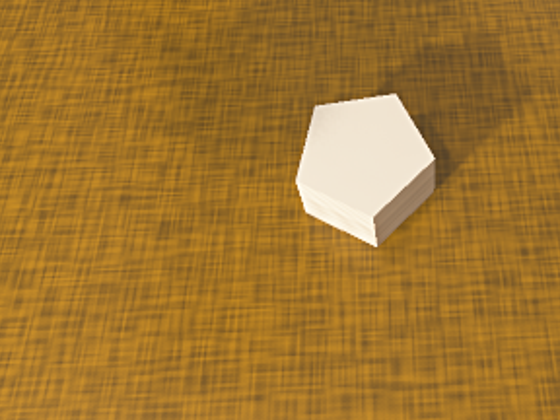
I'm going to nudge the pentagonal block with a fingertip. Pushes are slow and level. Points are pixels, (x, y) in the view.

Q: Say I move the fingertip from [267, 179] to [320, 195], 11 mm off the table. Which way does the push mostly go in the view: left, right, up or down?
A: right

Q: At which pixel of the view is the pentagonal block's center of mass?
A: [365, 166]

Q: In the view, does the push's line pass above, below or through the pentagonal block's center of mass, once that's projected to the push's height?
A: Below it

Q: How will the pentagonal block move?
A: It slides, and turns counterclockwise by about 20° (seen from above).
